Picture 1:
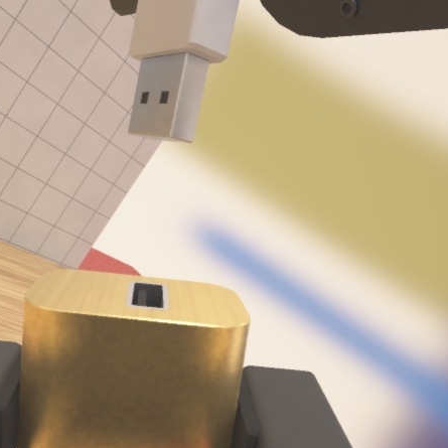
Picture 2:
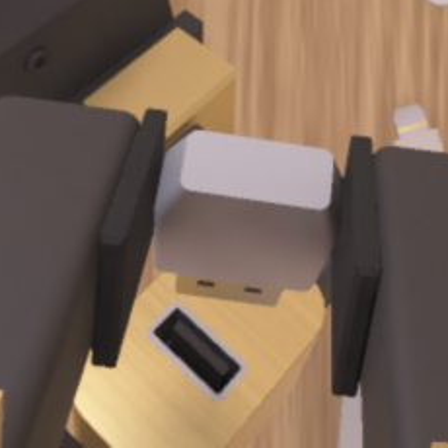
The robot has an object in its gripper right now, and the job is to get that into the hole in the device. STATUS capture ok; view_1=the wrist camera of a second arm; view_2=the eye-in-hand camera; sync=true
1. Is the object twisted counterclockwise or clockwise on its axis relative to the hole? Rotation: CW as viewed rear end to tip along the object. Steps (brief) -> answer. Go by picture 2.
Across its tip, its midline runs from (177, 274) to (278, 288)
Matched to the hole, that would run from (191, 246) to (266, 316)
So it's rolled about 34° counterclockwise
Answer: Counterclockwise
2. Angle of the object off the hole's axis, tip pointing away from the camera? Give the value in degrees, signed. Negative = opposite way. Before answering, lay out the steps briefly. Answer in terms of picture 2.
If it were straight, the object would be seen about 23° from end-on
It's seen about 16° from end-on
Its rear end leans 23 - 16 = 7° towards the camera, so its tip points away from the camera
Answer: +7
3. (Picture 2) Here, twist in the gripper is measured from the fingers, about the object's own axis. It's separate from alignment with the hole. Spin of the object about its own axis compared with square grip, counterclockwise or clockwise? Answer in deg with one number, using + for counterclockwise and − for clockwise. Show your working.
Across its tip, its midline runs from (177, 274) to (278, 288)
Square in the fingers, that would run from (177, 274) to (278, 288)
So it's rolled about 0°
Answer: 0
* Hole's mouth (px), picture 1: (148, 294)
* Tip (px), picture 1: (158, 138)
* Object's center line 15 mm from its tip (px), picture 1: (178, 38)
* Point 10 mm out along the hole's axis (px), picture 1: (154, 235)
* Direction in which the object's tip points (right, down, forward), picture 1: [-0.20, 0.97, 0.16]
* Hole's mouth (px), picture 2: (196, 350)
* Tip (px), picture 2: (228, 281)
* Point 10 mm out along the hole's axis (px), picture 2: (202, 323)
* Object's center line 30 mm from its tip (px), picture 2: (253, 186)
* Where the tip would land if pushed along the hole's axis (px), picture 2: (210, 353)
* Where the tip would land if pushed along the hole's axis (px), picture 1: (142, 291)
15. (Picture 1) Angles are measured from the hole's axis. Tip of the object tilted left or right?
Left
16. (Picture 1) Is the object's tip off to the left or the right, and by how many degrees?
The left, 5°
